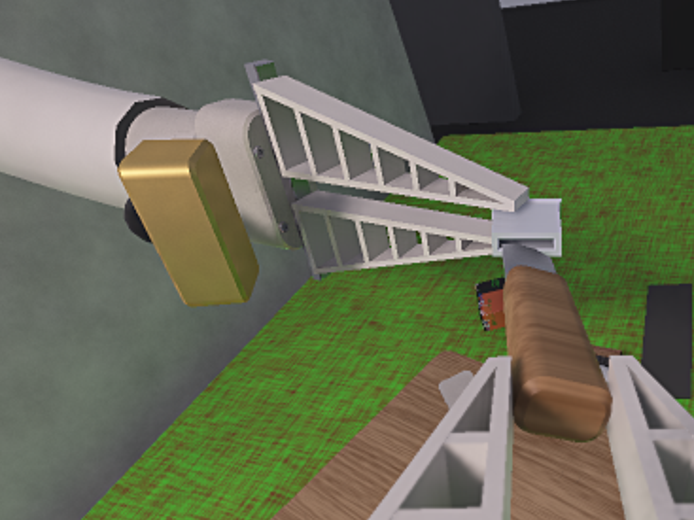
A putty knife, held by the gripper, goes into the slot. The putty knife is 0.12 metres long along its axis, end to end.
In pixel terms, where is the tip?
(525, 247)
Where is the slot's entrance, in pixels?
(526, 244)
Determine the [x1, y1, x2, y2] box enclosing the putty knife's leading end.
[514, 243, 535, 250]
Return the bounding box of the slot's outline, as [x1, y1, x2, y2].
[499, 239, 554, 249]
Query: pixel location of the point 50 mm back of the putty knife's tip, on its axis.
(535, 291)
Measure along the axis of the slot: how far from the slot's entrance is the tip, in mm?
1.1 mm
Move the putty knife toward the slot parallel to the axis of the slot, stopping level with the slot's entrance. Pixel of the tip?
(525, 245)
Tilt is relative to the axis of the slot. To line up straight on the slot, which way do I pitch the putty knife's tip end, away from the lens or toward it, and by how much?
Toward the lens, 10°
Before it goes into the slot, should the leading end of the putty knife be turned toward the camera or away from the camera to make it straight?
toward
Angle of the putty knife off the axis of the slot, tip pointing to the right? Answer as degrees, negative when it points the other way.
-4
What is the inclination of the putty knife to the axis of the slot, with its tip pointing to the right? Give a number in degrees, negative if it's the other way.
-4
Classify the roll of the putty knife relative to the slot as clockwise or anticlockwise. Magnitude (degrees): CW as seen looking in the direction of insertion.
clockwise, 17°
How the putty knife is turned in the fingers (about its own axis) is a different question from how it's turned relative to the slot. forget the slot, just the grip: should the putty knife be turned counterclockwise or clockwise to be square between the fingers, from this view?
counterclockwise
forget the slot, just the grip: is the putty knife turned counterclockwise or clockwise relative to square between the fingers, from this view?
clockwise
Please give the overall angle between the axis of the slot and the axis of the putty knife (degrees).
11°
